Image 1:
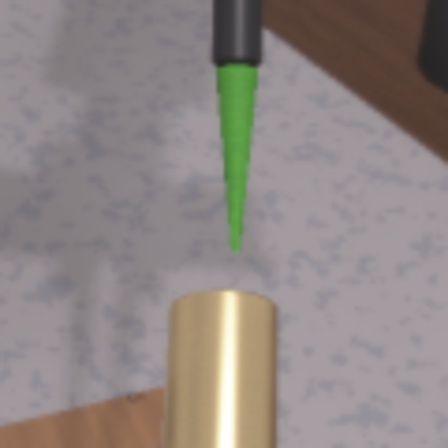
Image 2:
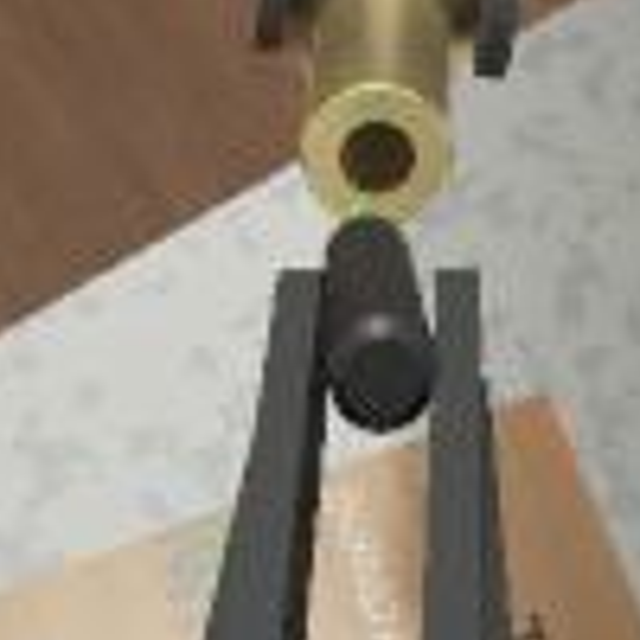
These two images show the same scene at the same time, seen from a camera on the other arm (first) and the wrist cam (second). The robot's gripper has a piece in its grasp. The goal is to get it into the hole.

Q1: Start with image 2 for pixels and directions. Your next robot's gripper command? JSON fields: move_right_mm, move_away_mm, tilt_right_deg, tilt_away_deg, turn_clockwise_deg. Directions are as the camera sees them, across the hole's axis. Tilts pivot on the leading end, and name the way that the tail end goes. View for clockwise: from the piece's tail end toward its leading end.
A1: {"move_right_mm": 1.3, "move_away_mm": -1.0, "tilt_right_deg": -2, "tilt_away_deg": 18, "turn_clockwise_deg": 0}
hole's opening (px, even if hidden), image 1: [223, 306]
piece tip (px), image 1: [235, 251]
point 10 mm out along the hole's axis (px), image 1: [226, 231]
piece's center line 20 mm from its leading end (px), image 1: [236, 98]
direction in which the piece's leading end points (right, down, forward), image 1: [0.00, 0.98, -0.21]
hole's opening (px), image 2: [377, 157]
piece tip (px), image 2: [359, 207]
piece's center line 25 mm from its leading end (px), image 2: [366, 261]
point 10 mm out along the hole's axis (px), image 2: [374, 210]
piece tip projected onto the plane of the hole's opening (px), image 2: [361, 168]
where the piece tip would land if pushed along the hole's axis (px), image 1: [234, 309]
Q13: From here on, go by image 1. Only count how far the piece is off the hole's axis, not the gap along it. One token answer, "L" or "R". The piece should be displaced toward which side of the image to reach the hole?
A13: L
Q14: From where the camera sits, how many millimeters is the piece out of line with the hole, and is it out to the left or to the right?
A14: 1 mm, to the right
